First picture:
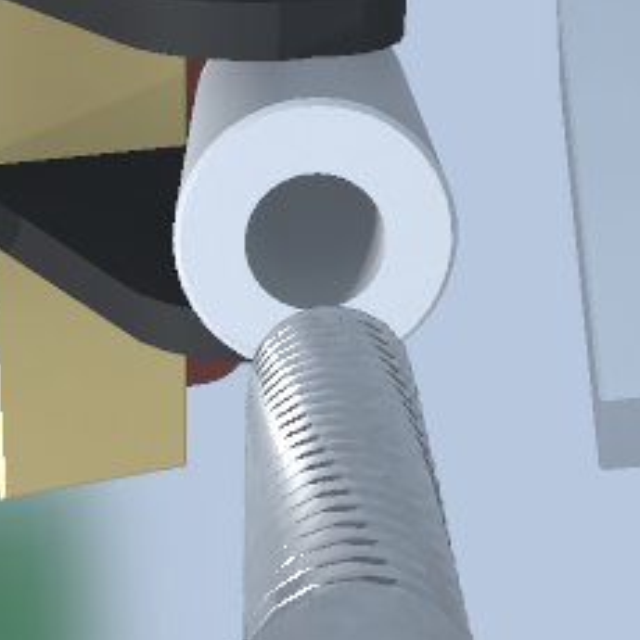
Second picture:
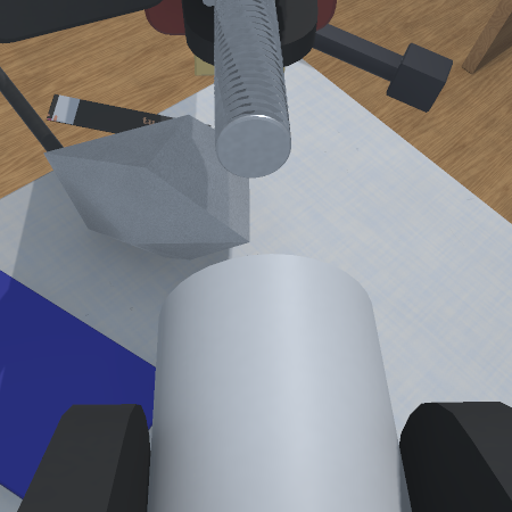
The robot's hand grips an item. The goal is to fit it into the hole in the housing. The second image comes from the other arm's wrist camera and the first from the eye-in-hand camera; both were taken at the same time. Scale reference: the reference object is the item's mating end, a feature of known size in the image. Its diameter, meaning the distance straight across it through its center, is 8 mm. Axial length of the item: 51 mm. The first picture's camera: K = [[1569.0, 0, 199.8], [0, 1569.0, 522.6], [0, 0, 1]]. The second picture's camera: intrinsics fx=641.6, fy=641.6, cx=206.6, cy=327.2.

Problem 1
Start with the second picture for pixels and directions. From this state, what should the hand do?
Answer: It's lined up and straight, so guide it straight in.
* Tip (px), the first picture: (329,380)
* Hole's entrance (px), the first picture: (315,243)
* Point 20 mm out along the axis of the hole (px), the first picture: (327,365)
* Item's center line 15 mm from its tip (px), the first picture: (343,524)
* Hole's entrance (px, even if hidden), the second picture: (264,322)
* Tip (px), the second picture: (253,149)
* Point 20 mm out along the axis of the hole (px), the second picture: (254,162)
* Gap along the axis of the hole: 22.0 mm
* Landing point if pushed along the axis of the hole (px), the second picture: (264,322)
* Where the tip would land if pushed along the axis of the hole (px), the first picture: (315,243)
